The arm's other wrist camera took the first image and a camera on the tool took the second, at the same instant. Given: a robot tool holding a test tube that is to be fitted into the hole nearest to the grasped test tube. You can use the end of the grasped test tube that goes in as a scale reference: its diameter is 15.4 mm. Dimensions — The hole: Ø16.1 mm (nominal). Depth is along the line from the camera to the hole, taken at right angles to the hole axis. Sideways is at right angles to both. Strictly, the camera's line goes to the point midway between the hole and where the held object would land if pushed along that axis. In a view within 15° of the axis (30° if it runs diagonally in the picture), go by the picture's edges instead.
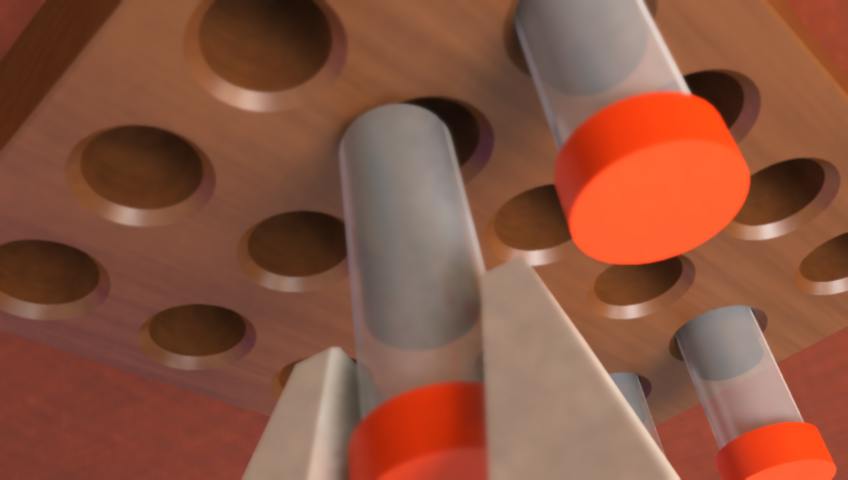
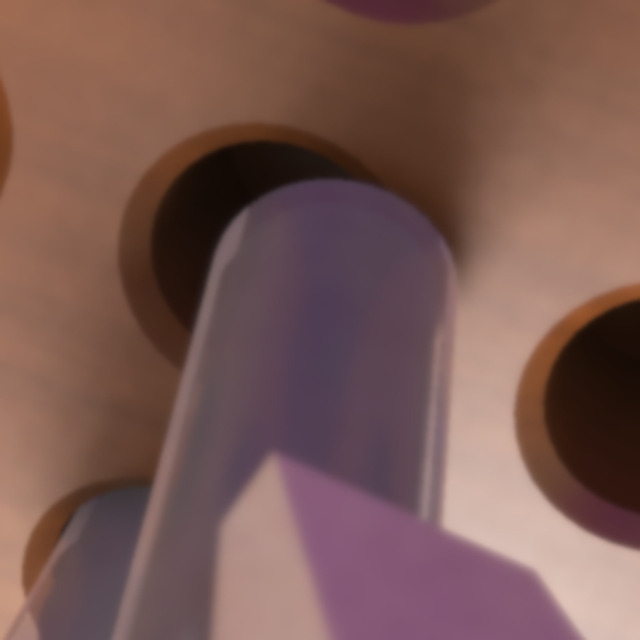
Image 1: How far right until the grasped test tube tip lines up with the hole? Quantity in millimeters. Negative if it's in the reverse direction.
4.0
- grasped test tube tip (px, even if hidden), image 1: [395, 148]
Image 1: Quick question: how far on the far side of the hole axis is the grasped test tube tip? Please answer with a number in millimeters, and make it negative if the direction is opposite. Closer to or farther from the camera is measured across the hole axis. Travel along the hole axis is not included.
-2.6
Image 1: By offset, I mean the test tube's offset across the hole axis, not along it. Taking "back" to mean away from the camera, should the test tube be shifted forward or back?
back
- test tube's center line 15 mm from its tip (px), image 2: [312, 418]
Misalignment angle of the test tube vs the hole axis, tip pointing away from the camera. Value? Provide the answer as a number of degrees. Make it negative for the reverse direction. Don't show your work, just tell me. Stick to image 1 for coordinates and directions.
9
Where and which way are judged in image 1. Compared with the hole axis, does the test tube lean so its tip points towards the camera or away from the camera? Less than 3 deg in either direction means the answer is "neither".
away
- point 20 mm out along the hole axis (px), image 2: [189, 412]
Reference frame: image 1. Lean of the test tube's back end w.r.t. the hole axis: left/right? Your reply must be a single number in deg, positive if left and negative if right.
0
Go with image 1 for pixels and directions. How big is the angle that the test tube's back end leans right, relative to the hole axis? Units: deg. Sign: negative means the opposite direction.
0
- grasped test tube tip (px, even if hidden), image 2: [335, 281]
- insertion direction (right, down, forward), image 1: [-0.14, -0.76, 0.63]
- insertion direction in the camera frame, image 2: [0.23, -0.48, 0.85]
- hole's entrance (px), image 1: [425, 150]
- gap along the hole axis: 1.2 mm
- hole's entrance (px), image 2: [264, 269]
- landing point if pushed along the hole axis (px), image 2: [338, 273]
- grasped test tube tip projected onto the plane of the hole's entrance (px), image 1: [394, 142]
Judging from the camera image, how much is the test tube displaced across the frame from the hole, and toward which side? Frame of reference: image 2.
4.3 mm toward the right
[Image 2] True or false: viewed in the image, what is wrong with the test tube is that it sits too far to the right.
True
